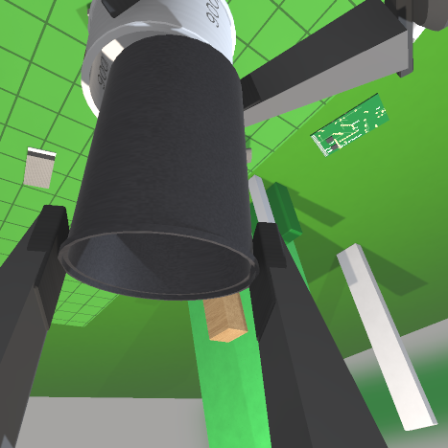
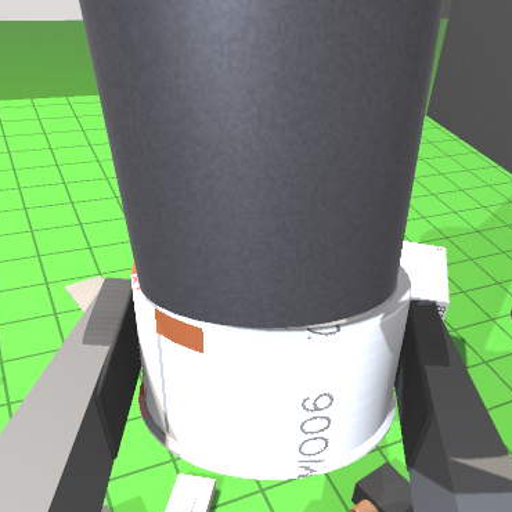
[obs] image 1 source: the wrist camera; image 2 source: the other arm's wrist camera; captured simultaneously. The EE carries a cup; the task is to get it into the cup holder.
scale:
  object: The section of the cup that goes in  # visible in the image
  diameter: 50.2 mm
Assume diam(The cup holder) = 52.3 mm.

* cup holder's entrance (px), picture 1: (158, 96)
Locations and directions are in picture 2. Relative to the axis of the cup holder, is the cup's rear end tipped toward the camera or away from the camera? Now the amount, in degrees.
away, 3.3°
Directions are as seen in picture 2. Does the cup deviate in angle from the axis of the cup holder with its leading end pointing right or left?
right
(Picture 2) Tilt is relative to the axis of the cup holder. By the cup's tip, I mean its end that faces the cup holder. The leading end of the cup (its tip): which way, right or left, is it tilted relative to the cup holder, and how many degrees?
Right, 2.9°
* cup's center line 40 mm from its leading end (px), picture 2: (266, 36)
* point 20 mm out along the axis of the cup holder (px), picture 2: (279, 170)
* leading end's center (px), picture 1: (175, 94)
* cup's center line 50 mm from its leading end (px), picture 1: (165, 210)
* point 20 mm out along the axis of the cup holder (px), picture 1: (154, 135)
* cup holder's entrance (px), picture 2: (275, 268)
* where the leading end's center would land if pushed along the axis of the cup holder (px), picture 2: (269, 282)
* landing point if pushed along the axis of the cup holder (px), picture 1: (175, 91)
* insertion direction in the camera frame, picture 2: [-0.09, 0.82, 0.56]
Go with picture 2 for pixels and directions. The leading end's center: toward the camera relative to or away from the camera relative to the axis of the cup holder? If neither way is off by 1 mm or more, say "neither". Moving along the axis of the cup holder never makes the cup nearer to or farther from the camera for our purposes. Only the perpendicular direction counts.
toward
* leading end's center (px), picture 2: (270, 273)
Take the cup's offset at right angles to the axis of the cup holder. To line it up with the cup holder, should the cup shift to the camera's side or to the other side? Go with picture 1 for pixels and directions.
the other side
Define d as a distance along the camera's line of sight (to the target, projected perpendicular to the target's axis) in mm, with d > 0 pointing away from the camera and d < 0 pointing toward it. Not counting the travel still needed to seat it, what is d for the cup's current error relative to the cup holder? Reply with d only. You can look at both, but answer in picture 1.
-3
